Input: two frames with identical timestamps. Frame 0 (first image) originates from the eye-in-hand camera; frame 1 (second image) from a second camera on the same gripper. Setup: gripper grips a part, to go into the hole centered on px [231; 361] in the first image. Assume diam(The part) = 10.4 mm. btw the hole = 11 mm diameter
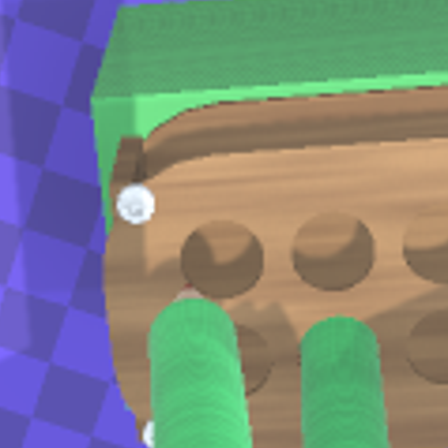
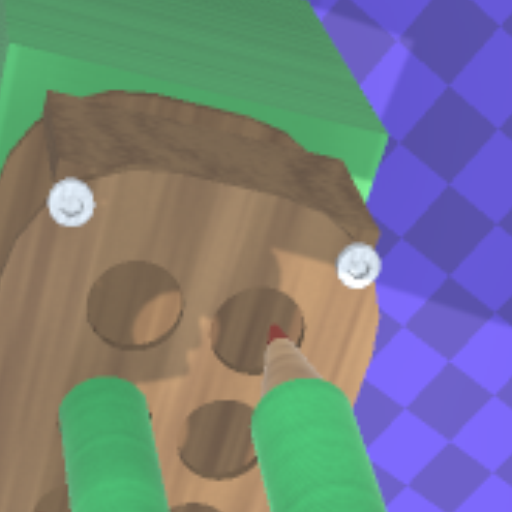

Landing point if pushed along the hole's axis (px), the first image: (190, 267)
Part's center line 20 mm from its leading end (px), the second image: (304, 431)
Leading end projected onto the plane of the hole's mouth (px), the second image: (262, 296)
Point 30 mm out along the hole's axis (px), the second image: (164, 441)
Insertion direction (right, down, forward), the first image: [0.03, -0.48, 0.88]
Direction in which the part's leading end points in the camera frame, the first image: [-0.04, -0.46, 0.88]
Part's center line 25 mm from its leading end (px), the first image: (194, 359)
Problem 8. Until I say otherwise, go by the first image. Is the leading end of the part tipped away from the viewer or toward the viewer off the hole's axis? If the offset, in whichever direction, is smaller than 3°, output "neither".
neither
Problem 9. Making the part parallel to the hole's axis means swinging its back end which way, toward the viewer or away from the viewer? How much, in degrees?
1.4° away
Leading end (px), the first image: (187, 288)
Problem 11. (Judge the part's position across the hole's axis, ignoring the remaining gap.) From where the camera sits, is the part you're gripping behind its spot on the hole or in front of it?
In front
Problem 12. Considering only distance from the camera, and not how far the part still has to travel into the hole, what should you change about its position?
Move it farther from the camera
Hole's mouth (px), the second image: (135, 306)
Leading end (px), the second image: (274, 328)
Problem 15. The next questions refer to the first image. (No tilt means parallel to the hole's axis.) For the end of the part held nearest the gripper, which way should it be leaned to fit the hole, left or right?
left
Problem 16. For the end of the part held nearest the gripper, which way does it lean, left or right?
right
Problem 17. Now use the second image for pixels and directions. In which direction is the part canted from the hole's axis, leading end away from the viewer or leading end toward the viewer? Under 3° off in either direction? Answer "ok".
Toward
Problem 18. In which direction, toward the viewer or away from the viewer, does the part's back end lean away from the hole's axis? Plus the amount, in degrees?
3.9° away
